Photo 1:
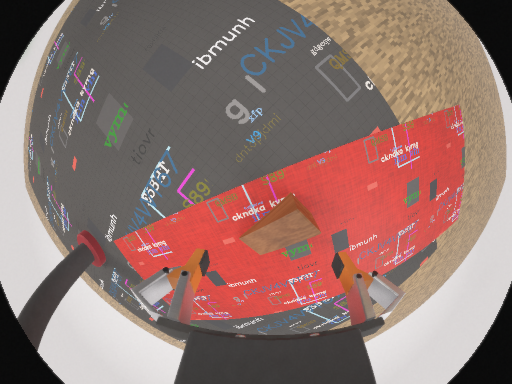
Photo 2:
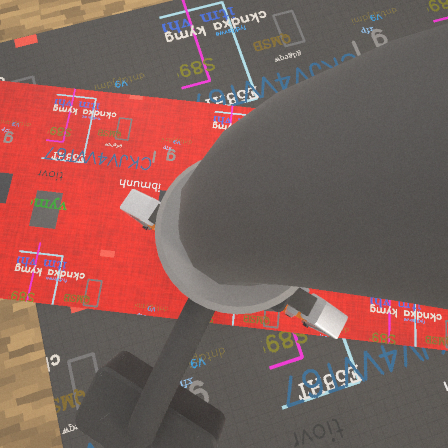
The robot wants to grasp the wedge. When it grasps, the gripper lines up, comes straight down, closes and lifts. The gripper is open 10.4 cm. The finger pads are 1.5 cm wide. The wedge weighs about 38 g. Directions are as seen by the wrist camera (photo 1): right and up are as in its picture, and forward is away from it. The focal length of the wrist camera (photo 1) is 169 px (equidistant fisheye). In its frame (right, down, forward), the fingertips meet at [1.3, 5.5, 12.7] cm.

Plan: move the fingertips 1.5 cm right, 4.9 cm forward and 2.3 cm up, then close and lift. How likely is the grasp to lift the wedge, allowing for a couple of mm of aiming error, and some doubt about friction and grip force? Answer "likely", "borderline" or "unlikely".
likely

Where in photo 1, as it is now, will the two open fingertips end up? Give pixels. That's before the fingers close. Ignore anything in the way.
[234, 220] and [328, 222]
